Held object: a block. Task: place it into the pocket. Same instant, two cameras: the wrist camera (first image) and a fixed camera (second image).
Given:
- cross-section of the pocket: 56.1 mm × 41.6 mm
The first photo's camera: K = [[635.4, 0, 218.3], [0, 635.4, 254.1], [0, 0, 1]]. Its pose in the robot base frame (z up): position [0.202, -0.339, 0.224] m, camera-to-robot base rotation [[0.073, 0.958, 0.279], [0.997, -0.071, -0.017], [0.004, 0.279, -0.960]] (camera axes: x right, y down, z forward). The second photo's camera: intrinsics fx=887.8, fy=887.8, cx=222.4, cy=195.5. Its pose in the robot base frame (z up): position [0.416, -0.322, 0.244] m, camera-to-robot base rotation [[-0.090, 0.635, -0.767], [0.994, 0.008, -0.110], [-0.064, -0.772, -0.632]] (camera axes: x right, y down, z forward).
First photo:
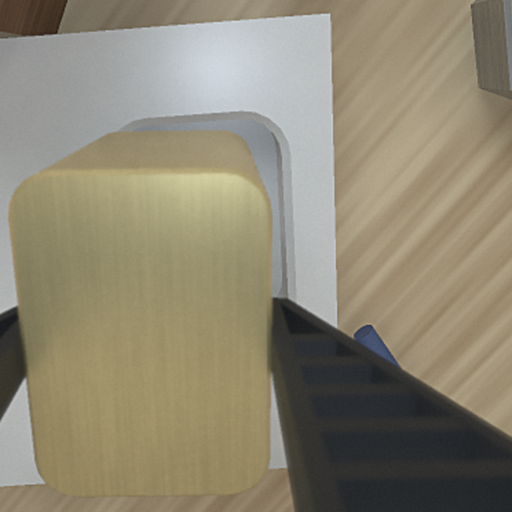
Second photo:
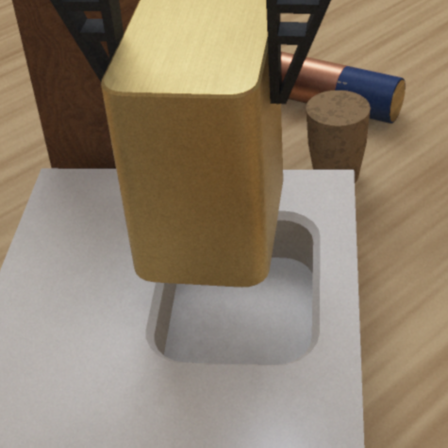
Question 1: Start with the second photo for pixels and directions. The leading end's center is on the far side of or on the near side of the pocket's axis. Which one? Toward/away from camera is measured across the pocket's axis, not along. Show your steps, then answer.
The second photo: leading end at [212, 221], pocket at [237, 280]
The first photo: leading end at [173, 242], pocket at [203, 236]
Let g be the gap along the axis, d the offset away from the second photo's camera, and s the offset to the right in the second photo
s ≈ -5.3 mm
In the second photo it looks 16.1 mm out along the axis: 0.71 g + 0.7 d + 0.01 s = 16.1
In the first photo it looks 1.9 mm out along the axis: 0.25 g - 0.92 d - 0.29 s = 1.9
Solving: g = 18.3 mm, d = 4.6 mm
=> Far side
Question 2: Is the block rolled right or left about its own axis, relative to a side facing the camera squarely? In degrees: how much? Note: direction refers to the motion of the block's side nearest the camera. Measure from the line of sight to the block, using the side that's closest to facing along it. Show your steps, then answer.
Across its leading end, its midline runs from [152, 219] to [274, 224]
Square to the camera, that would run from [151, 228] to [274, 215]
So it's rolled about 13° left
=> 13° left
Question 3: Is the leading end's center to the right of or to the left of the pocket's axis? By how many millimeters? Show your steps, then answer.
Leading end at [212, 221], pocket at [237, 280]
Gap along the axis ≈ 18.2 mm
Pushed straight in, it lands at [217, 270]
Its miss has a component of 19.1 px left
Scale that way ≈ 3.58 px/mm
Offset = 19.1 / 3.58 = 5.3 mm
=> 5.3 mm left
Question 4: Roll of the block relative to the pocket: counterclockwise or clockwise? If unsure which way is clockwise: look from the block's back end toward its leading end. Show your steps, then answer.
Across its leading end, its midline runs from [152, 219] to [274, 224]
Matched to the pocket, that would run from [151, 221] to [274, 222]
So it's rolled about 3° clockwise
=> Clockwise
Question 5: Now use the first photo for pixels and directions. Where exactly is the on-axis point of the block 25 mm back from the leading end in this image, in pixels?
[164, 277]
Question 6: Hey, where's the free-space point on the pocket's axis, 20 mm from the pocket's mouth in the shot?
[201, 258]
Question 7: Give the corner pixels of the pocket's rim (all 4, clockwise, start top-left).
[107, 129], [280, 116], [290, 333], [133, 344]
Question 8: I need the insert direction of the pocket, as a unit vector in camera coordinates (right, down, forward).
[0.00, -0.28, 0.96]
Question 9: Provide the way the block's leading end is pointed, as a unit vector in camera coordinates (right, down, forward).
[0.00, -0.28, 0.96]
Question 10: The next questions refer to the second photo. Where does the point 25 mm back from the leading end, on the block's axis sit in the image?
[205, 146]
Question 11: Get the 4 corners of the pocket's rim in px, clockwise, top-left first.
[176, 213], [313, 215], [311, 361], [147, 356]
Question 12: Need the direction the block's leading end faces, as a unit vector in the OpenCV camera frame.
[0.07, 0.77, 0.63]
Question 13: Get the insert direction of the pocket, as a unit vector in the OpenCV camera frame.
[0.06, 0.77, 0.63]
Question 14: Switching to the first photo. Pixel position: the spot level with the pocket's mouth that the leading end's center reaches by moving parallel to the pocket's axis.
[178, 223]
